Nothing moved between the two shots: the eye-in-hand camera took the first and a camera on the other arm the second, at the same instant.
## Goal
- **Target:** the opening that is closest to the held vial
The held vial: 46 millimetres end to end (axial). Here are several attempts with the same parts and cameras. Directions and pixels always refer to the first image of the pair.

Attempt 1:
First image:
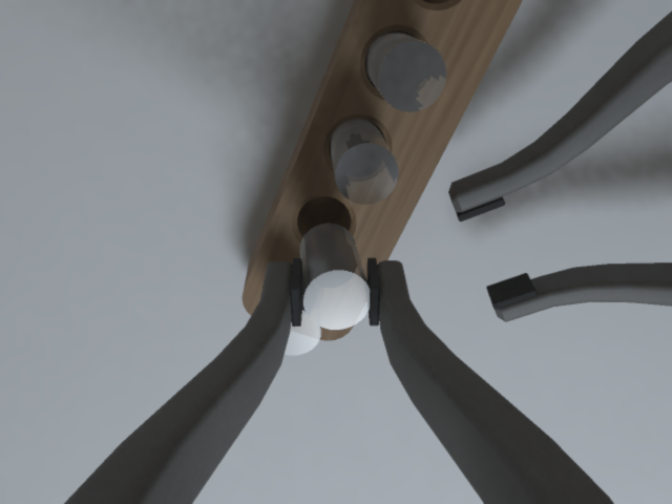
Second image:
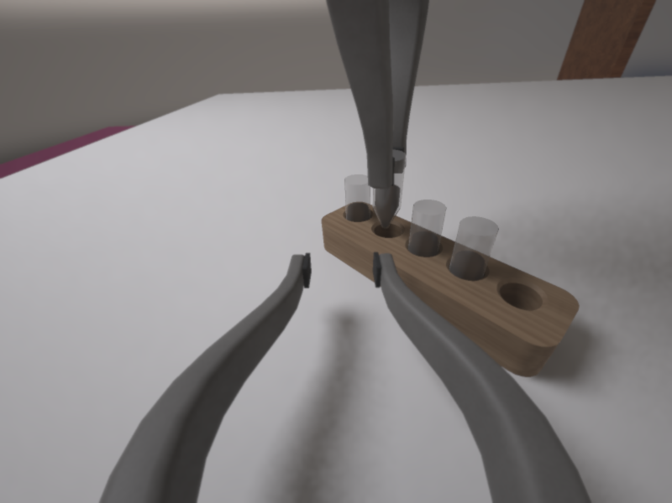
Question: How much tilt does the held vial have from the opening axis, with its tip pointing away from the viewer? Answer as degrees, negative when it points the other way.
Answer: 1

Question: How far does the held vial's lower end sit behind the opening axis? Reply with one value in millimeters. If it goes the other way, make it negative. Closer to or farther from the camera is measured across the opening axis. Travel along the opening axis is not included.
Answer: 1.8

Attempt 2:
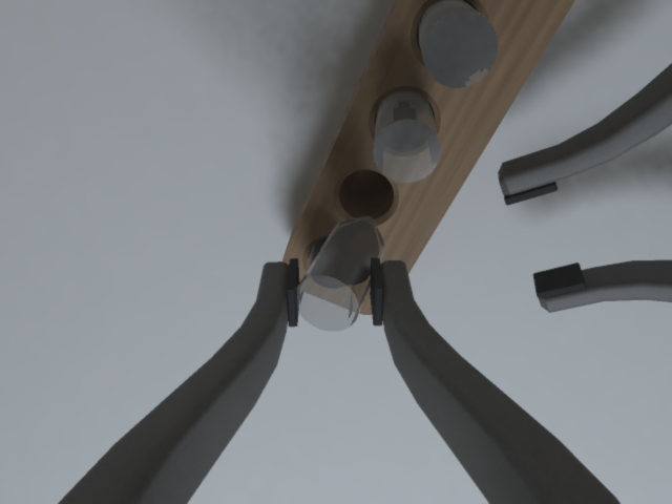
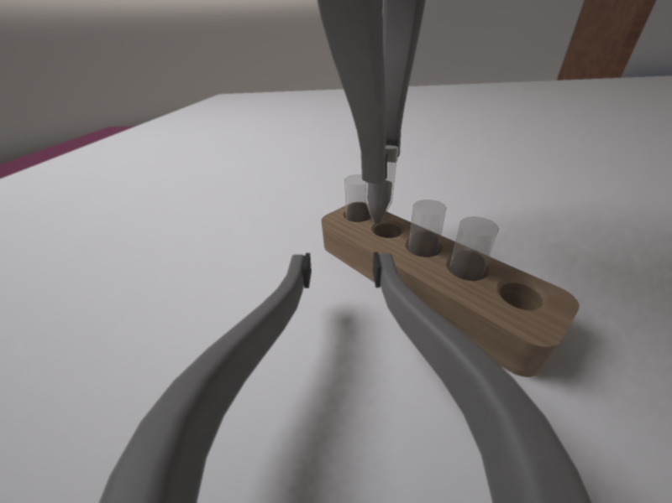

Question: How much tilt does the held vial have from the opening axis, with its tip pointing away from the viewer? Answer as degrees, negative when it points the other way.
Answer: -1

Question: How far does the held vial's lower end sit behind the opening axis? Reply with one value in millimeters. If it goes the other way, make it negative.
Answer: 7.1

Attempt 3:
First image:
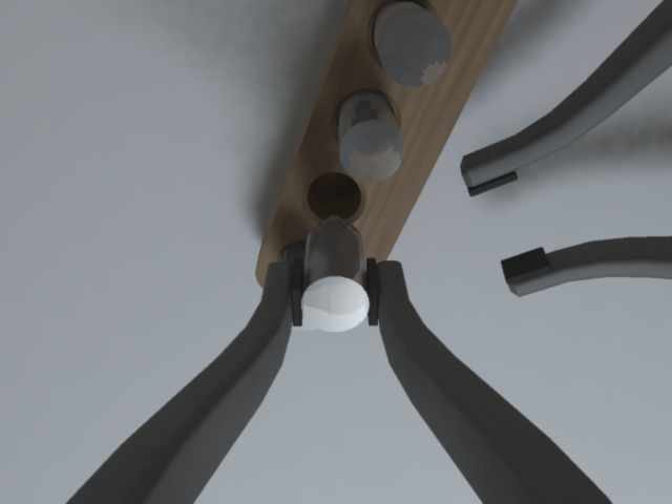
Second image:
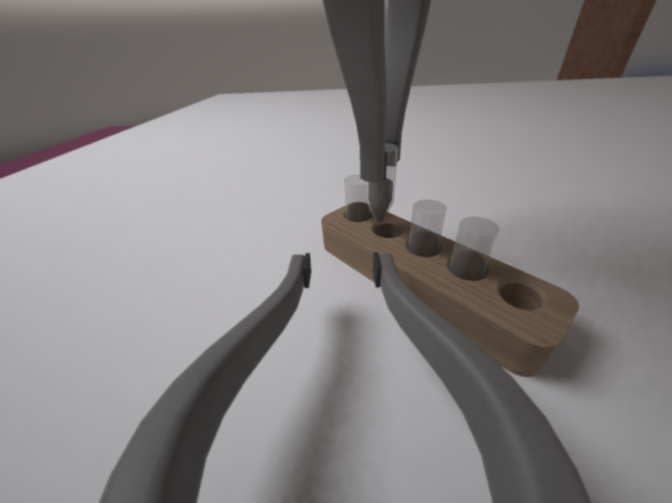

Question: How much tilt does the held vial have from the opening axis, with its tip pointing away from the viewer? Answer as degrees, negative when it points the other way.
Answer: 0

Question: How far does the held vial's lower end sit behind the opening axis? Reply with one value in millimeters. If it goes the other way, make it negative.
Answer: 5.8

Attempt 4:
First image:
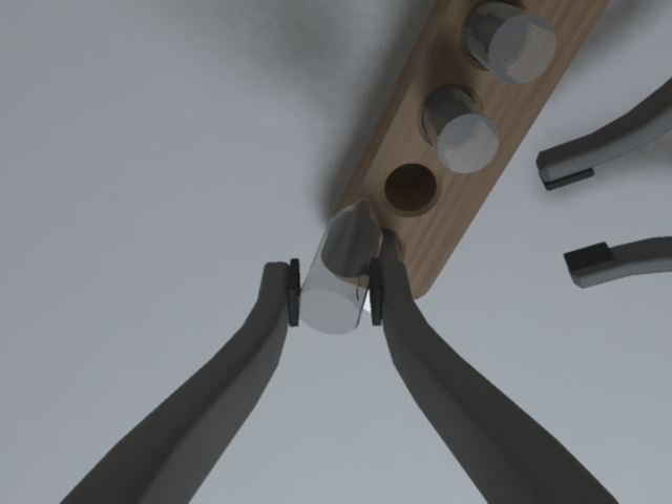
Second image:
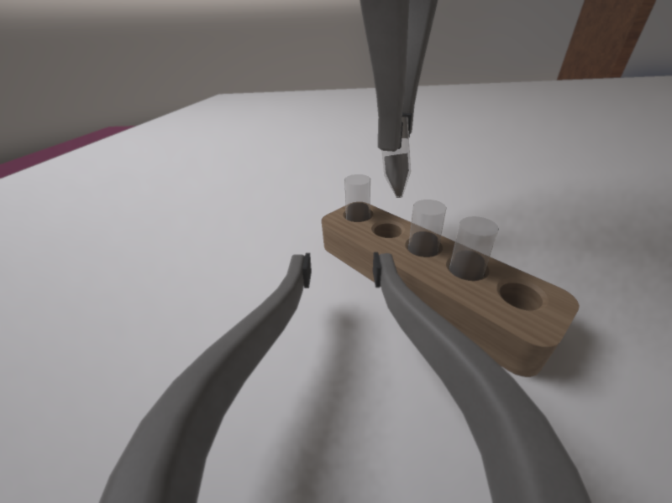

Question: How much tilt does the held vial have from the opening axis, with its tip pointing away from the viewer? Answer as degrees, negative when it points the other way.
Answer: -9

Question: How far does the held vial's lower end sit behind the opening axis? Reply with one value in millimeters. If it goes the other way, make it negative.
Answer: -5.8

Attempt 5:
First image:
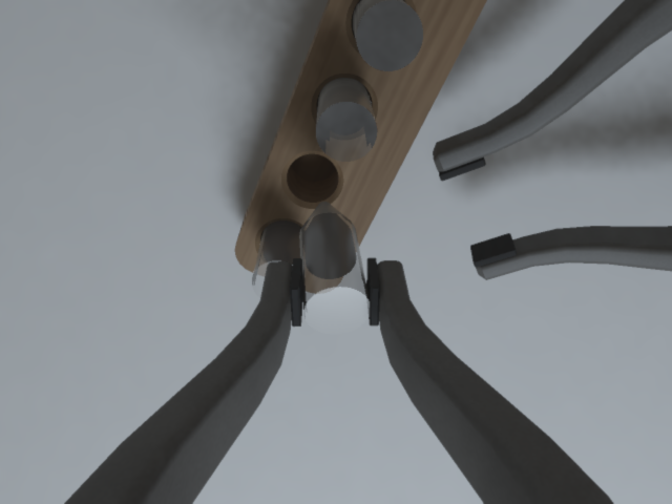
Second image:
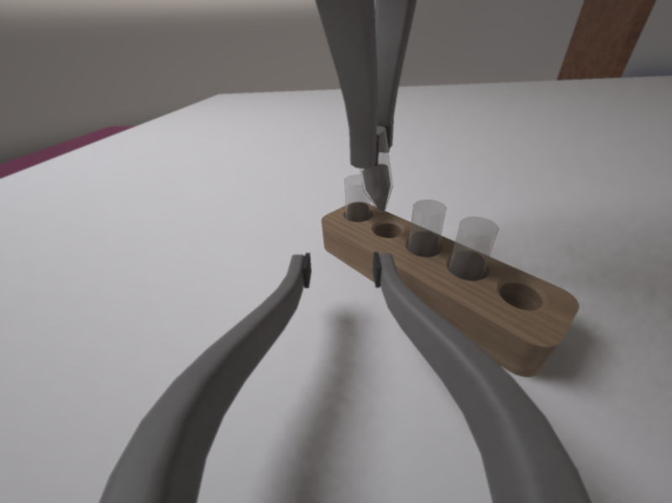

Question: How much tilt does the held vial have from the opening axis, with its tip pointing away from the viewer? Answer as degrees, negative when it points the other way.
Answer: -9

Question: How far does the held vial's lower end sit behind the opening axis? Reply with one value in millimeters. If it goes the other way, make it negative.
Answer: 2.7
